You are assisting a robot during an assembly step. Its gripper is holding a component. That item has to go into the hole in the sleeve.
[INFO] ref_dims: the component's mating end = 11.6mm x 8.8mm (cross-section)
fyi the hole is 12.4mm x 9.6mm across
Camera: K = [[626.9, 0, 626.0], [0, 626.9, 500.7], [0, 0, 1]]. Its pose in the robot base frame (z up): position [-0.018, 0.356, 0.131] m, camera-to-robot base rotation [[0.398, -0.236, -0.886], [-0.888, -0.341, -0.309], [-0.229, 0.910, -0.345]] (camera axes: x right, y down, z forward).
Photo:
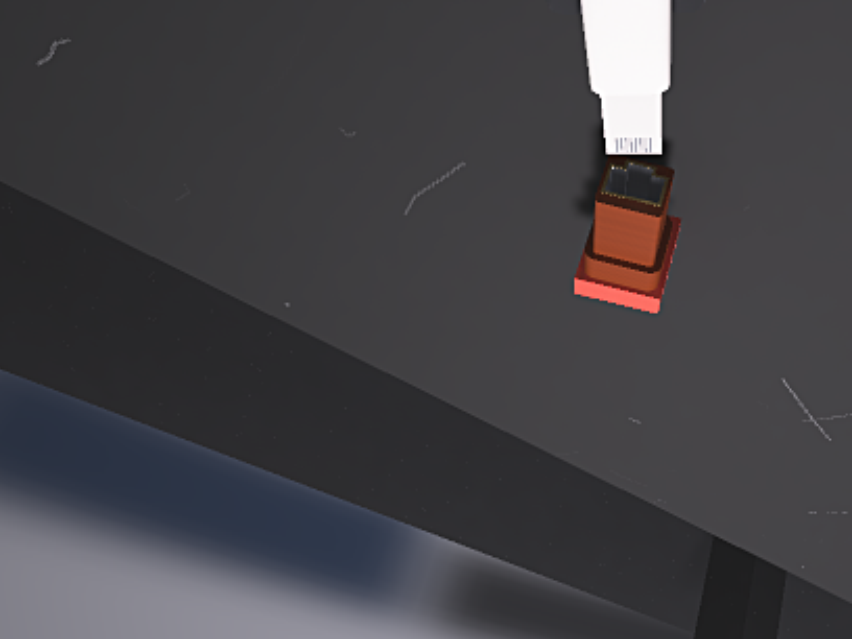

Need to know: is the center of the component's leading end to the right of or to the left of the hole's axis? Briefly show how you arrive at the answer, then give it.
Tip at [634, 142], hole at [635, 184]
Gap along the axis ≈ 9.0 mm
Pushed straight in, it lands at [631, 177]
Its miss has a component of 5.0 px to the left
Scale that way ≈ 4.43 px/mm
Offset = 5.0 / 4.43 = 1.1 mm
=> left
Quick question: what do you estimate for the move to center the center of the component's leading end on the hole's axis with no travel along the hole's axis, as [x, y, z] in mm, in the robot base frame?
[0.5, -1.3, 1.9]
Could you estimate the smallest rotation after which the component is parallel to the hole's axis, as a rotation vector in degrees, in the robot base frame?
[-1, 2, -8]
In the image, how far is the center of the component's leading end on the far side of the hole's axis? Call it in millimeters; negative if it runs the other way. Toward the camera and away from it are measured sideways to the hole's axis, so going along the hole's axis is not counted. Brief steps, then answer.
Tip at [634, 142], hole at [635, 184]
Gap along the axis ≈ 9.0 mm
Pushed straight in, it lands at [631, 177]
Its miss has a component of 7.1 px further from the camera
Scale that way ≈ 3.38 px/mm
Offset = 7.1 / 3.38 = 2.1 mm
=> 2.1
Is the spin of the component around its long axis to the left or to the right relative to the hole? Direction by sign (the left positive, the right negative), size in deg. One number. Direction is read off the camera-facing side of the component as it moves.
-11
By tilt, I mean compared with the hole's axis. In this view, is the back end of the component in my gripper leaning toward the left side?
Yes
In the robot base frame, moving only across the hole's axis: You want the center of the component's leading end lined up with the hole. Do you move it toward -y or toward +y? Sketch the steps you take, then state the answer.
Move to the right ≈ 1.1 mm, along [0.33, -0.93, -0.14]
Move further from the camera ≈ -2.1 mm, along [-0.05, 0.14, -0.99]
y: 1.1 × -0.93 + -2.1 × 0.14 = -1.3 mm
=> -y
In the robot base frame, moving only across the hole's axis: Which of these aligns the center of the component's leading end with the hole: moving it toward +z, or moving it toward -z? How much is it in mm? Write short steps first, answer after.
Move to the right ≈ 1.1 mm, along [0.33, -0.93, -0.14]
Move further from the camera ≈ -2.1 mm, along [-0.05, 0.14, -0.99]
z: 1.1 × -0.14 + -2.1 × -0.99 = 1.9 mm
=> 1.9 mm +z
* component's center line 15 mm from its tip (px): [631, 74]
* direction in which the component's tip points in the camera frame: [0.06, 0.33, 0.94]
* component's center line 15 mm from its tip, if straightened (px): [641, 74]
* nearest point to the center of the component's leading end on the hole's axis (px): [639, 150]
